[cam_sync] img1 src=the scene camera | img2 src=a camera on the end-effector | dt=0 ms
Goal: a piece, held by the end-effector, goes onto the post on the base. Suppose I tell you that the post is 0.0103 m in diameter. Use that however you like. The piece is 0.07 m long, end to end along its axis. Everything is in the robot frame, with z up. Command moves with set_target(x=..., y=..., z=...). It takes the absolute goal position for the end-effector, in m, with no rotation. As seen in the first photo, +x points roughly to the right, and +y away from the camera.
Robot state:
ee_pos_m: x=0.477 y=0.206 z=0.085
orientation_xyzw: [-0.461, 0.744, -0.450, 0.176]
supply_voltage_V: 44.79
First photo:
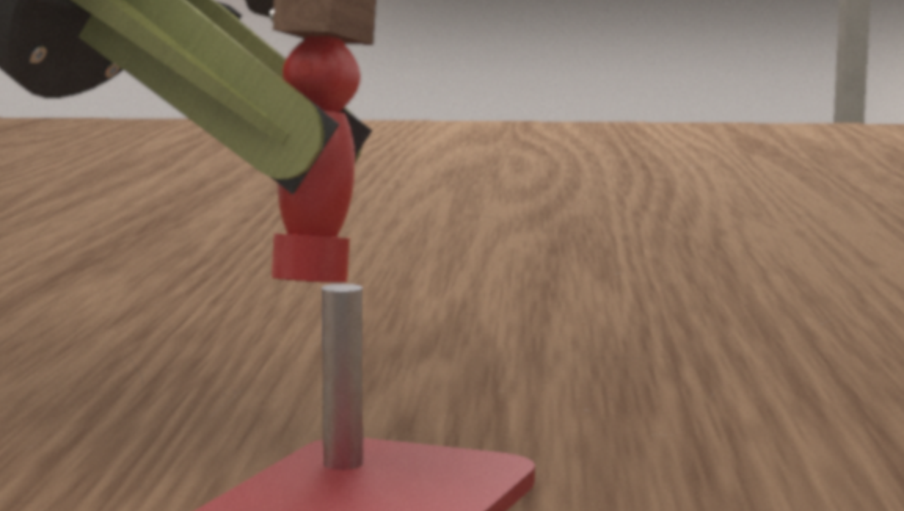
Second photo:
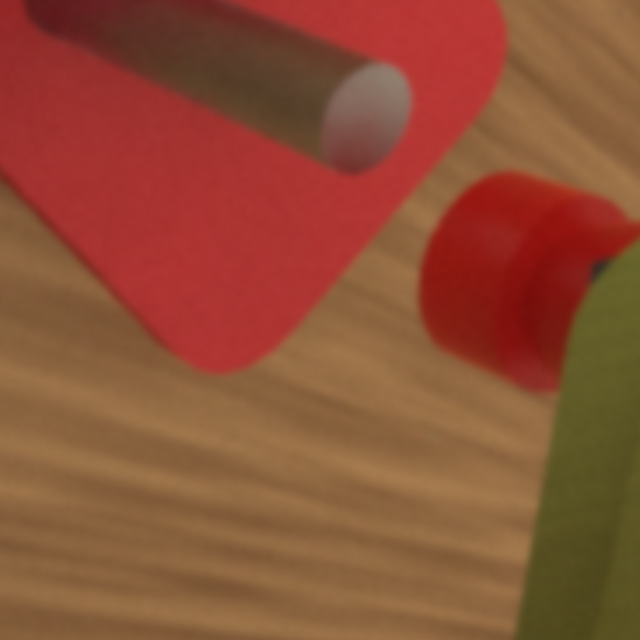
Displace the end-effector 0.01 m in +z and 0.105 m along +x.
set_target(x=0.582, y=0.206, z=0.095)
